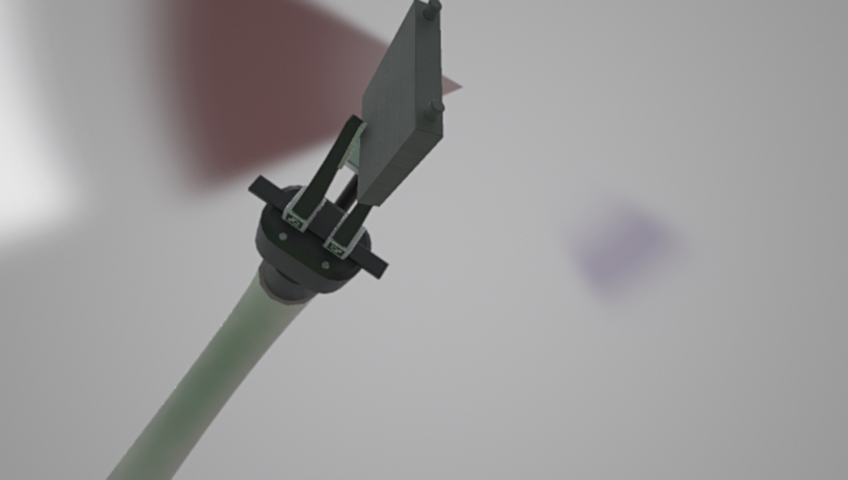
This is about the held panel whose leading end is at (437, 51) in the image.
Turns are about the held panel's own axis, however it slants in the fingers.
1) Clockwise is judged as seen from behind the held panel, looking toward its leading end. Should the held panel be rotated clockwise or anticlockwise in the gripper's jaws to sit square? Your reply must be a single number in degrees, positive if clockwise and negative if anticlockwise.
-28.8
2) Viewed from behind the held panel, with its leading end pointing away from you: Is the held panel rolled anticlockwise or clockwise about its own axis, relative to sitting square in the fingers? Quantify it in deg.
clockwise, 28.8 degrees
